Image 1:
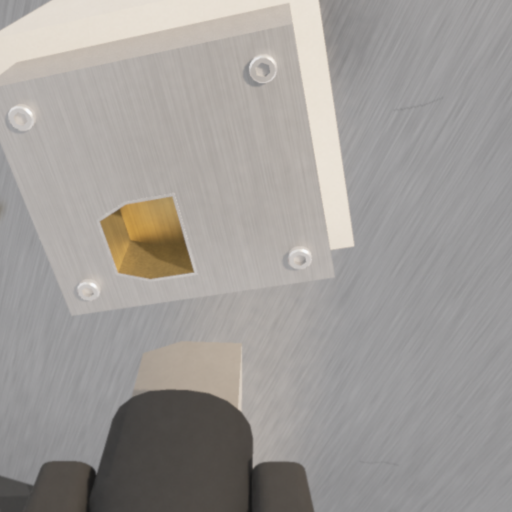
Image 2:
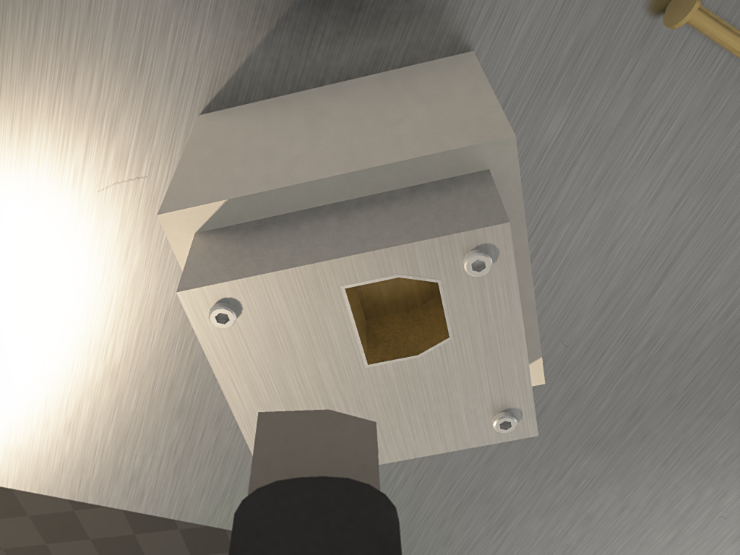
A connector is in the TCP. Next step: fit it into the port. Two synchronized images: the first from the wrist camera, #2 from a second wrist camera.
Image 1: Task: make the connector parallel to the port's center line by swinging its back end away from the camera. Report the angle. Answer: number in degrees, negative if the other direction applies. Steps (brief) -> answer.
Tip at (193, 383)
10 mm back along its center line: (185, 440)
If it were straight, that would be at (185, 440)
The difference has a component of 0.0 px away from the camera
At about 5.73 px/mm, that's 0.0 / 5.73 = 0.0 mm
Its back end leans asin(0.0 / 10) = 0° that way
Final answer: 0
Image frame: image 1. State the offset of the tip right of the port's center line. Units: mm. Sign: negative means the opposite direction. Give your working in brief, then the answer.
Tip at (193, 383), port at (146, 241)
Gap along the axis ≈ 30.5 mm
Pushed straight in, it lands at (211, 262)
Its miss has a component of 68.4 px right
Scale that way ≈ 5.61 px/mm
Offset = 68.4 / 5.61 = 12.2 mm
Final answer: 12.2
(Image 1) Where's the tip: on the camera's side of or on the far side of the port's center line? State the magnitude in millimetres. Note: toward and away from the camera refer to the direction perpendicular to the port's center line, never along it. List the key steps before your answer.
Image 1: tip at (193, 383), port at (146, 241)
Image 2: tip at (320, 454), port at (400, 319)
Let g be the gap along the axis, d the offset away from image 1's camera, and s the offset to the right in image 1
s ≈ 12.2 mm
In image 1 it looks 16.4 mm out along the axis: 0.54 g + 0.84 d - 0.08 s = 16.4
In image 2 it looks 14.7 mm out along the axis: 0.62 g - 0.74 d - 0.26 s = 14.7
Solving: g = 30.3 mm, d = 1.2 mm
Final answer: Far side, 1.2 mm
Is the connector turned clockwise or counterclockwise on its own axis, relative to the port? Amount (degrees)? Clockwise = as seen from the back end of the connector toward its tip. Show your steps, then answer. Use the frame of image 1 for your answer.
Across its tip, its midline runs from (146, 381) to (241, 385)
Matched to the port, that would run from (147, 388) to (240, 377)
So it's rolled about 12° clockwise
Final answer: Clockwise, 12 deg
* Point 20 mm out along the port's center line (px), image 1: (123, 310)
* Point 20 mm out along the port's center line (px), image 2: (410, 411)
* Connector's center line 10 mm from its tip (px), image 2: (319, 526)
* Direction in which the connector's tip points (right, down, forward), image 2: [-0.04, -0.57, 0.82]
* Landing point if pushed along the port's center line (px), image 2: (324, 300)
